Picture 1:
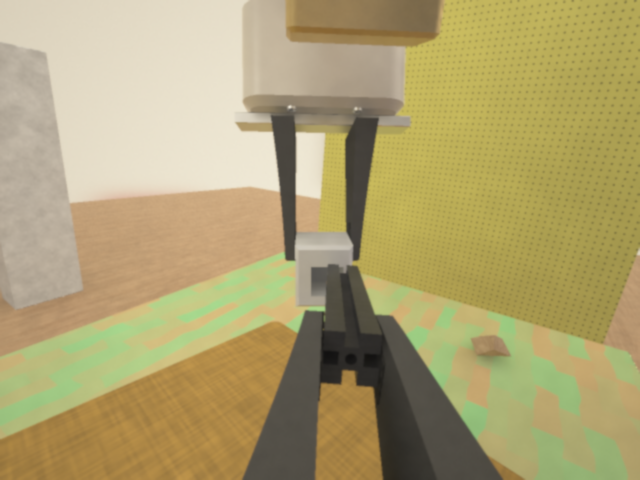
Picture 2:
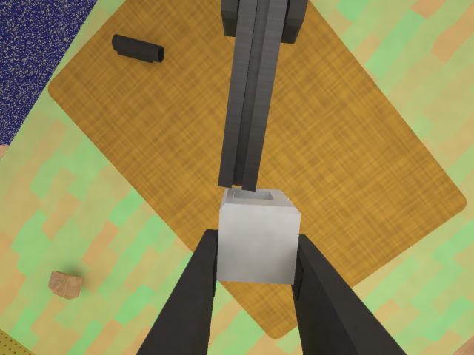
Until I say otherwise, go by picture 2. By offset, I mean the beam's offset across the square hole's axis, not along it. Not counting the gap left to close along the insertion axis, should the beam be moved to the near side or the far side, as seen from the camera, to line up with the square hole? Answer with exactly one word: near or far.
far

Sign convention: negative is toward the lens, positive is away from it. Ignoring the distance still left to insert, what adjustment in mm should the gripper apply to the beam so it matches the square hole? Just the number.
4.0

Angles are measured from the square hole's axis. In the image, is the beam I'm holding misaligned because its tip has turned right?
No

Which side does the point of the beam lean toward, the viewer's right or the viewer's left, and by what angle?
The viewer's left, 5°

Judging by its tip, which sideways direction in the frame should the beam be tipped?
Right

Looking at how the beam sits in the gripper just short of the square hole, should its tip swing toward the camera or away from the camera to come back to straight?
Its tip should swing 7° toward the camera.

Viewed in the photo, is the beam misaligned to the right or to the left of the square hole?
Left

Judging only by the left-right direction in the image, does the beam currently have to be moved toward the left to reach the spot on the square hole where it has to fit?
No

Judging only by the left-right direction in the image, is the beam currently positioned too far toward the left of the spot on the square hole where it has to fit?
Yes
